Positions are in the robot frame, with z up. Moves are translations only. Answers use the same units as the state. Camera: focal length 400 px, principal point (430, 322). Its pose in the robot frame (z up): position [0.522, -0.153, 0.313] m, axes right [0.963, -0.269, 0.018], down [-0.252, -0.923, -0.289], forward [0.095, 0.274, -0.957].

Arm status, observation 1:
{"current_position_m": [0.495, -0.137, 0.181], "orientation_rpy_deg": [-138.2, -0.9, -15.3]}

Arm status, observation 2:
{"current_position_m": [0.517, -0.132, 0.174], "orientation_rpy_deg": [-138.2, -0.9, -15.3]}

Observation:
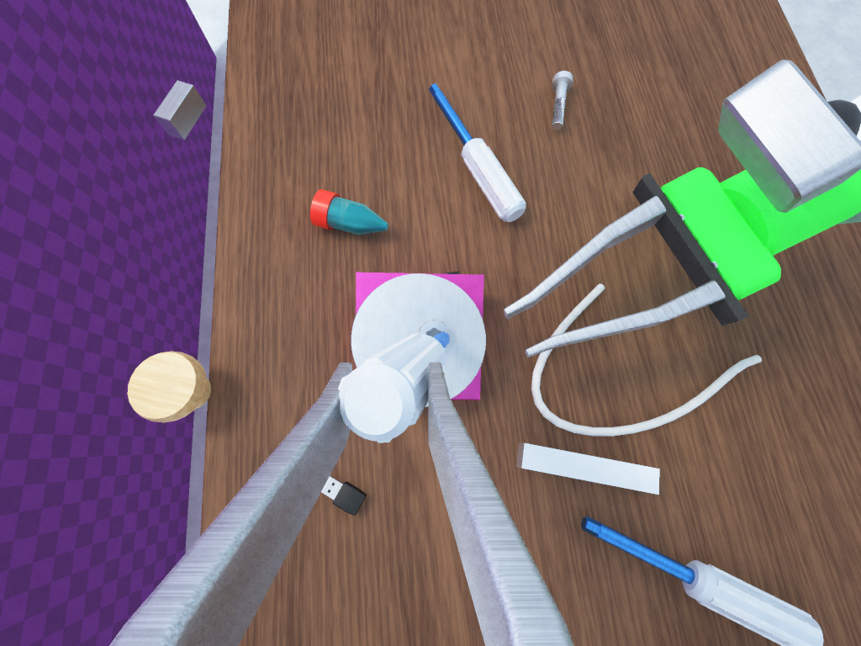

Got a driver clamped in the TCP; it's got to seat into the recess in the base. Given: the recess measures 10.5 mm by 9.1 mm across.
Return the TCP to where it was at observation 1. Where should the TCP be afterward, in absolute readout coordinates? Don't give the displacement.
[0.495, -0.137, 0.181]
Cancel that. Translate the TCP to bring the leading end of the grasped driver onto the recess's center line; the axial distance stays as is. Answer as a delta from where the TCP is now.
[-0.006, 0.002, 0.000]
